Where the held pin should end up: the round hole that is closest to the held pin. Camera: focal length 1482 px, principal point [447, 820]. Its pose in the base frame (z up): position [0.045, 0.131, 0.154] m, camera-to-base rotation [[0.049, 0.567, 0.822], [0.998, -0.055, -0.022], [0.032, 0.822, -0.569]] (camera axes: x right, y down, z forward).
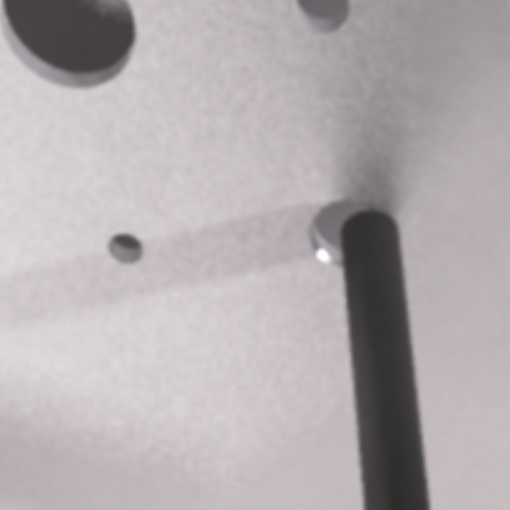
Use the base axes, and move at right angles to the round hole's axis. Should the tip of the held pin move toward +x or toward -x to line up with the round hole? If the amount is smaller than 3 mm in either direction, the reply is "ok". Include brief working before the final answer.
Move to the right ≈ -1.9 mm, along [0.10, 0.99, 0.00]
Move away from the viewer ≈ 1.6 mm, along [0.99, -0.10, 0.00]
x: -1.9 × 0.1 + 1.6 × 0.99 = 1.4 mm
=> ok
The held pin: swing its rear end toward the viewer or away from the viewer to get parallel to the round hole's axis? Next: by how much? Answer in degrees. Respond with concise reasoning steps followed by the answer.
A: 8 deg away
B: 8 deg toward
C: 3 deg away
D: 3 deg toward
Tip at [369, 231]
20 mm back along its center line: [386, 404]
If it were straight, that would be at [370, 378]
The difference has a component of 28.1 px away from the viewer
At about 9.84 px/mm, that's 28.1 / 9.84 = 2.9 mm
Its rear end leans asin(2.9 / 20) = 8° that way, so its tip points toward the viewer
=> B
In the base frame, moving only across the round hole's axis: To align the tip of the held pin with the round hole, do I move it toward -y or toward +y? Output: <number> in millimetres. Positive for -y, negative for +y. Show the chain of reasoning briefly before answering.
Move to the right ≈ -1.9 mm, along [0.10, 0.99, 0.00]
Move away from the viewer ≈ 1.6 mm, along [0.99, -0.10, 0.00]
y: -1.9 × 0.99 + 1.6 × -0.1 = -2.0 mm
=> 2.0
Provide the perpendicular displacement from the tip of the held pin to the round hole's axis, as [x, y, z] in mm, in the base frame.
[1.4, -2.1, 0.0]
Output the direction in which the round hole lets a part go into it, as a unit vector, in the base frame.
[0.00, 0.00, -1.00]
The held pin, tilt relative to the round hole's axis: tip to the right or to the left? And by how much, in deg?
left, 4 deg
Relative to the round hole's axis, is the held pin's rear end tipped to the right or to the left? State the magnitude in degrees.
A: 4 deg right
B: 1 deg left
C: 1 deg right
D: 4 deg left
A
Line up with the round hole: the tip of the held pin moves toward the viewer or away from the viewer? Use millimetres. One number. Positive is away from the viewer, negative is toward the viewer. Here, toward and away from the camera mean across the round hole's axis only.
1.6
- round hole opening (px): [348, 234]
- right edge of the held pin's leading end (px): [399, 230]
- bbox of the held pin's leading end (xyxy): [339, 207, 399, 255]
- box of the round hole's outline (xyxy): [313, 203, 383, 264]
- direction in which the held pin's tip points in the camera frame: [-0.09, -0.89, 0.44]
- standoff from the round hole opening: 1.9 mm
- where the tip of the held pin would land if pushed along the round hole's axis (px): [369, 218]
